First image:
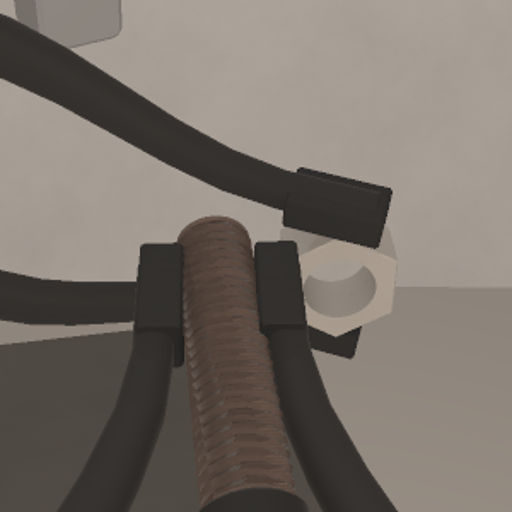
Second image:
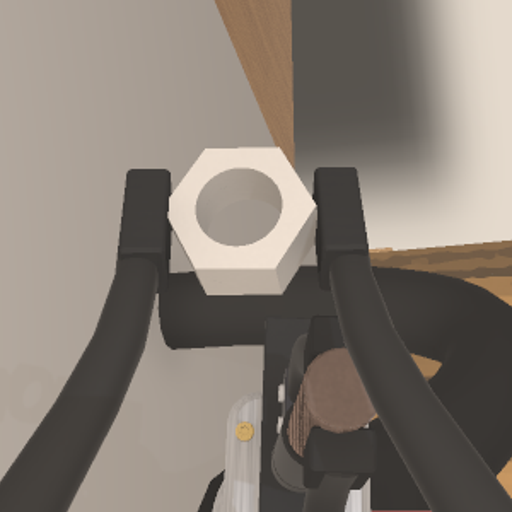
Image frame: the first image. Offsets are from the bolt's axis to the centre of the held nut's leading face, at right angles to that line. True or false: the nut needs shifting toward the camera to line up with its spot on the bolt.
True
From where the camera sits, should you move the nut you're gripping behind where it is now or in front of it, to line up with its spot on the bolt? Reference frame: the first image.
In front
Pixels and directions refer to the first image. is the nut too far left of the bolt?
no
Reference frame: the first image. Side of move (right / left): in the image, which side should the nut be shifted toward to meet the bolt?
Left
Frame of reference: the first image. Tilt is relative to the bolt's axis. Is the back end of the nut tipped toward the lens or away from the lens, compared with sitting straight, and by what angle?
Away from the lens, 9°
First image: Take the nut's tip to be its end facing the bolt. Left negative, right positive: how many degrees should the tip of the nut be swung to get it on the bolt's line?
4°
